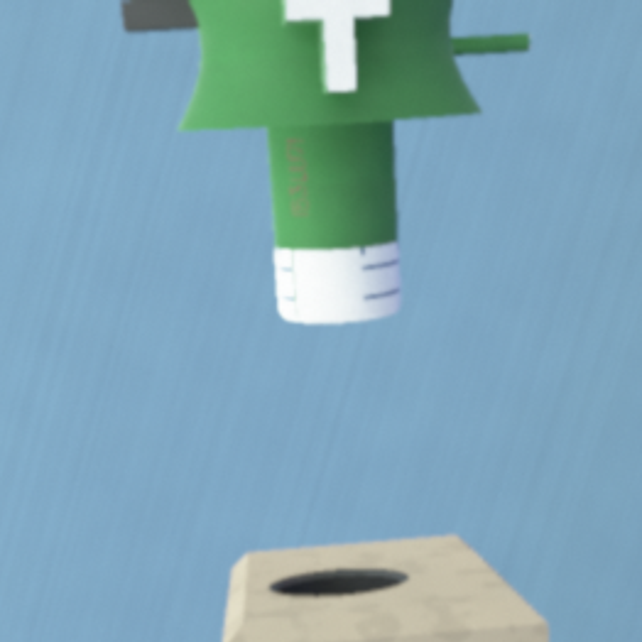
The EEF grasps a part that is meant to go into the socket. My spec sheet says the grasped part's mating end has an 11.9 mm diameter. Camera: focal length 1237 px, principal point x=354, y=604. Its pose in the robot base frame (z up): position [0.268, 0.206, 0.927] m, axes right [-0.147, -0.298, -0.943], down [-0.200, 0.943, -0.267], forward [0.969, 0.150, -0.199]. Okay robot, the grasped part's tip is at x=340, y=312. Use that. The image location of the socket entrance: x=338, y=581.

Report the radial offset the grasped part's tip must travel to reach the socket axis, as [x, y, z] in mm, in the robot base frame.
[4.1, 0.6, 1.6]

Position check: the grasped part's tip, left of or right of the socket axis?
right

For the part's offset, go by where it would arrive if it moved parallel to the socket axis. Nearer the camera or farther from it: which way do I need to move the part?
Farther from it.

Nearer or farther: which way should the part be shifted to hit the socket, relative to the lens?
Farther

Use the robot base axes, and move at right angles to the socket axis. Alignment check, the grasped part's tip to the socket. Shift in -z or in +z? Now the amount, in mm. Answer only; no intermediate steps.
+z, 2 mm

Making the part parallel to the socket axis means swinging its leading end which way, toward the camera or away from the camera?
toward

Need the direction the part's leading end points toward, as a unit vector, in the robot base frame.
[0.18, 0.91, -0.37]

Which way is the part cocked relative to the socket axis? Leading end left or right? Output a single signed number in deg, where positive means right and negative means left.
-0.9

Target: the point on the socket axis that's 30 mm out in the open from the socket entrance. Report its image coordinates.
x=316, y=289

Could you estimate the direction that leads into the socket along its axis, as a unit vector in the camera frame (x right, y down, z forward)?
[0.07, 0.97, 0.21]

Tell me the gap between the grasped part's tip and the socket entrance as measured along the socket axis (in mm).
28 mm

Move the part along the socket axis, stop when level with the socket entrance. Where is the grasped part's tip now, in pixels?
x=360, y=587
